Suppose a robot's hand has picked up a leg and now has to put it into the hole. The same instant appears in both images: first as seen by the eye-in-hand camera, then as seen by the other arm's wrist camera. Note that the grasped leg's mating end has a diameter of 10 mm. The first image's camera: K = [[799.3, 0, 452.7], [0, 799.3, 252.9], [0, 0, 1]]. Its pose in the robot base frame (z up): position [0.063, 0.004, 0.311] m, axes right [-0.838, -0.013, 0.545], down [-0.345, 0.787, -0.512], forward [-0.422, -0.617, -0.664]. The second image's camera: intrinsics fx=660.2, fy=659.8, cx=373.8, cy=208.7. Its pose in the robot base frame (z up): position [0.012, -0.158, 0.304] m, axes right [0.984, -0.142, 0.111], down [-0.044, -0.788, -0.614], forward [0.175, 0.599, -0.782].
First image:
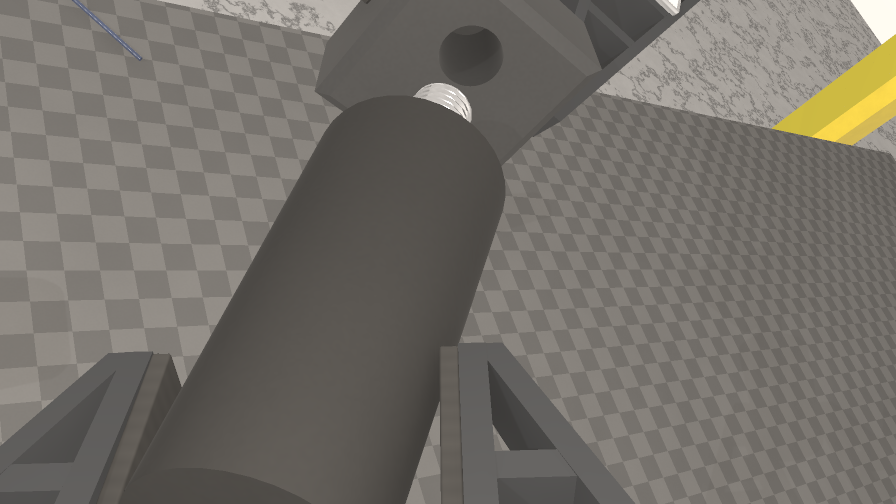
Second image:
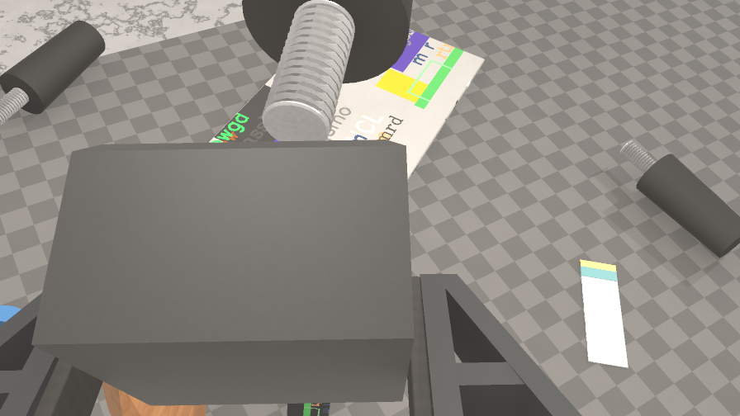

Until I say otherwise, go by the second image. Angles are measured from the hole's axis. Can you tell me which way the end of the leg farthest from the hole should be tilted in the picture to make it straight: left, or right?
Left
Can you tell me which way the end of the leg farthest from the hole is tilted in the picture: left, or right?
Right
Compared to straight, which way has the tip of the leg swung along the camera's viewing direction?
Toward the camera
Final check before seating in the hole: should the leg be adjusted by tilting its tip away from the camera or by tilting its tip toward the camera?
It should be adjusted by tilting its tip 7° away from the camera.
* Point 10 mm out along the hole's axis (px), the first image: (473, 83)
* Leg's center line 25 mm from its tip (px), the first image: (403, 196)
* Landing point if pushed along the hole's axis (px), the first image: (441, 76)
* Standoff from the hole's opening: 12.1 mm
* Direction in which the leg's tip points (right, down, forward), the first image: [0.19, -0.60, 0.77]
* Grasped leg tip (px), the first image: (441, 110)
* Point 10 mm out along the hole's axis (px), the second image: (277, 116)
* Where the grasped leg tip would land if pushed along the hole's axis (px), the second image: (292, 204)
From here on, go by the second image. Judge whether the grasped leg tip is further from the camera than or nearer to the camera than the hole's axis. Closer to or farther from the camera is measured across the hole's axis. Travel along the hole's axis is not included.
Further
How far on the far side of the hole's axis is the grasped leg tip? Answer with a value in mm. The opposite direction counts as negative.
5.7
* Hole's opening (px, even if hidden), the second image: (274, 184)
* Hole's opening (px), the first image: (471, 56)
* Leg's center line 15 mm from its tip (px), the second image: (316, 53)
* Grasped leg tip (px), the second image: (295, 127)
